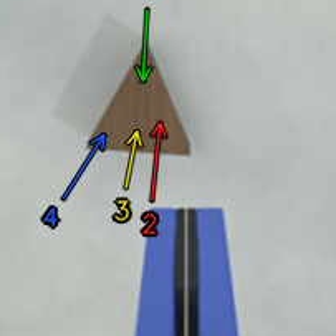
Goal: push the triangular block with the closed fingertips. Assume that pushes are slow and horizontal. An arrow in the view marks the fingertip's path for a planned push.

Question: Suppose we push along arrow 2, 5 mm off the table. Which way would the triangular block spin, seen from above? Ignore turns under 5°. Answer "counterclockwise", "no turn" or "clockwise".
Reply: counterclockwise

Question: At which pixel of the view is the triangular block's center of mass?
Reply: (141, 113)

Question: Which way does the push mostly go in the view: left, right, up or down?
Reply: up

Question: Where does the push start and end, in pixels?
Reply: From (151, 200) to (160, 123)
